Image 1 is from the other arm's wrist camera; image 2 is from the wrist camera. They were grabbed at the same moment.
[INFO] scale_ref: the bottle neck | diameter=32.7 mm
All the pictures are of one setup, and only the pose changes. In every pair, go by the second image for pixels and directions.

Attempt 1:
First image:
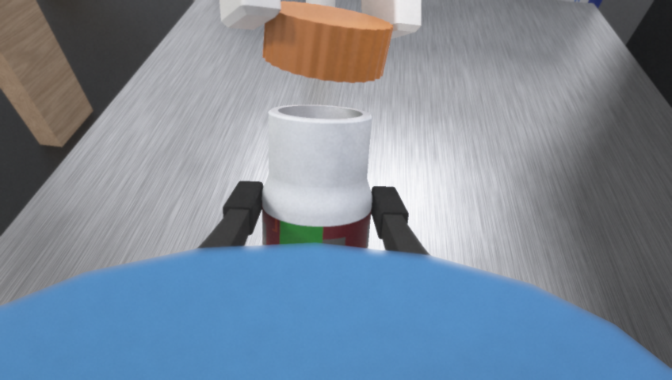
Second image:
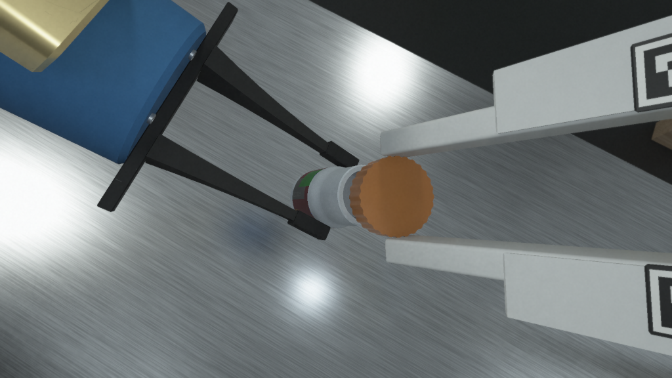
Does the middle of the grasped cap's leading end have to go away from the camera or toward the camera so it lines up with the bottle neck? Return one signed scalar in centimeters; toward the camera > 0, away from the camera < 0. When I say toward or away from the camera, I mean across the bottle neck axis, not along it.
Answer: 0.18

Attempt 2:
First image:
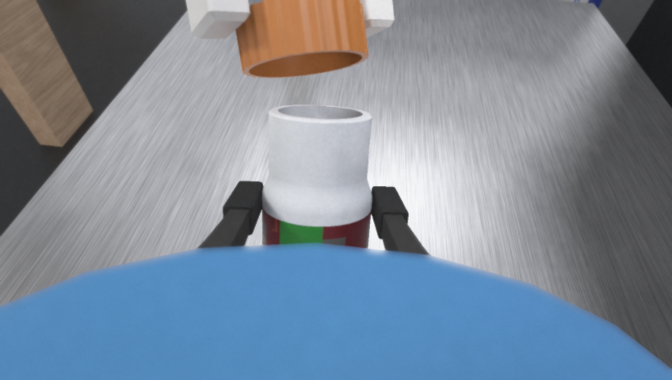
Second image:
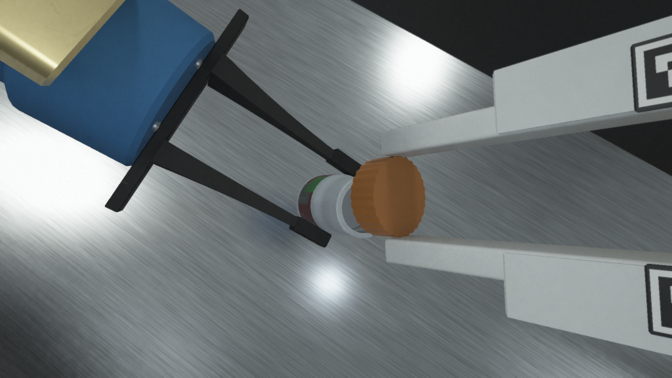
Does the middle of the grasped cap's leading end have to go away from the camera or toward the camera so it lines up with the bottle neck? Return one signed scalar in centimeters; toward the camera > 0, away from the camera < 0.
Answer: -0.08

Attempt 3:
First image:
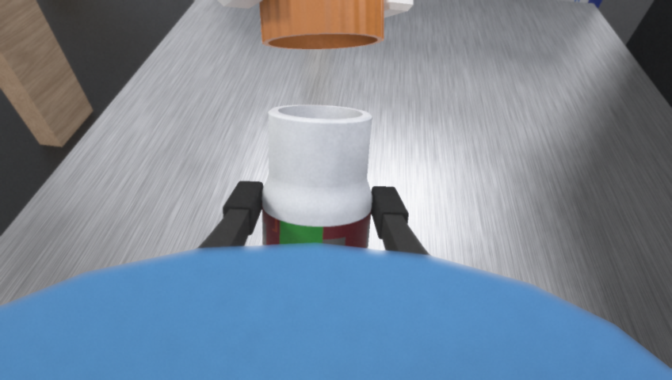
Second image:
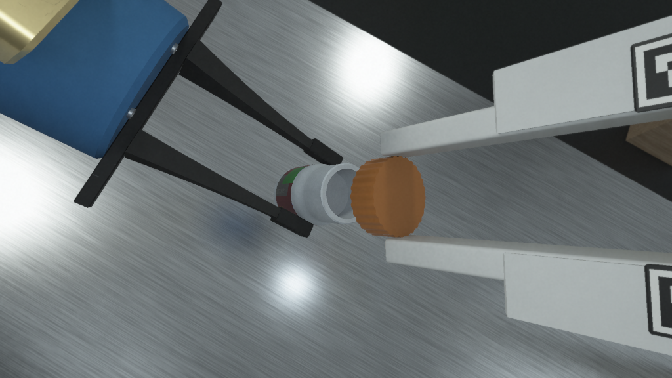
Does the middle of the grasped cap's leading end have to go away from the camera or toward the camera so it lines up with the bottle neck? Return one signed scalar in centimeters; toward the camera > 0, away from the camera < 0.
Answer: 0.38
